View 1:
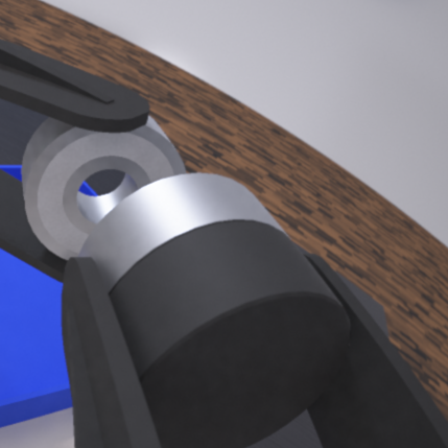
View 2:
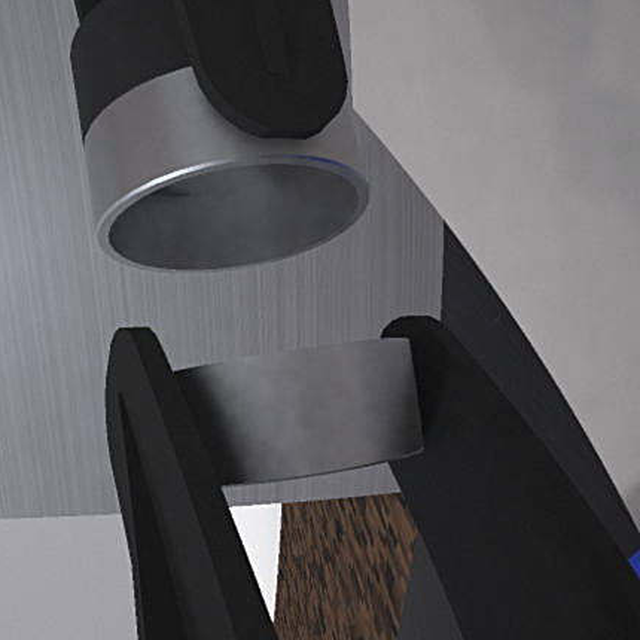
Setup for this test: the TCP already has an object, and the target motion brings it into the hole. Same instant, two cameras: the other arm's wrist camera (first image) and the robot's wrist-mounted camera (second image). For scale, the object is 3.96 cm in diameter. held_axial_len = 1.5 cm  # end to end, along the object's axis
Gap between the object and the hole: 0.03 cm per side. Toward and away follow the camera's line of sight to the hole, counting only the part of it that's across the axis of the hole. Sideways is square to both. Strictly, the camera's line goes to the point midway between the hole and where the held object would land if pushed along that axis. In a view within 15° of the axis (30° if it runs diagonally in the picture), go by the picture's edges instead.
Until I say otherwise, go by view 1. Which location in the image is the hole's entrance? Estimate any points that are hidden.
x=174, y=264

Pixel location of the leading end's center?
x=108, y=197

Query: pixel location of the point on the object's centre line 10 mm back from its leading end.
x=100, y=178

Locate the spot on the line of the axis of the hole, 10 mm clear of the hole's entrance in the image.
x=157, y=236

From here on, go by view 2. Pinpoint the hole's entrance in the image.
x=234, y=224

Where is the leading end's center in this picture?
x=270, y=364

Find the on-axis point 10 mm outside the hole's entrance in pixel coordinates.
x=245, y=285

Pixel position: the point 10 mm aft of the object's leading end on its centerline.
x=280, y=436

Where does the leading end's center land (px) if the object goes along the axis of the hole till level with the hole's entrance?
x=243, y=203

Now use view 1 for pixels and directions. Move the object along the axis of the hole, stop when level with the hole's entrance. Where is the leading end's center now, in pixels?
x=142, y=261

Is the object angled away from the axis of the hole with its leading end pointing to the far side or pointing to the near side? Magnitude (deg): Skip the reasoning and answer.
near side, 7 degrees

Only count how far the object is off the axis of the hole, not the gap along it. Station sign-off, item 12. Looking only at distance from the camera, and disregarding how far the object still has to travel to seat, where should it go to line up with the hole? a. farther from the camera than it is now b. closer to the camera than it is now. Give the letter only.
a

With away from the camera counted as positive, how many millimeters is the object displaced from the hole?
-5 mm

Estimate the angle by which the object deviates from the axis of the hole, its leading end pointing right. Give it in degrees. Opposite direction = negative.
-4

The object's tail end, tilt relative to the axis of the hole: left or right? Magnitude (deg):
right, 4 degrees
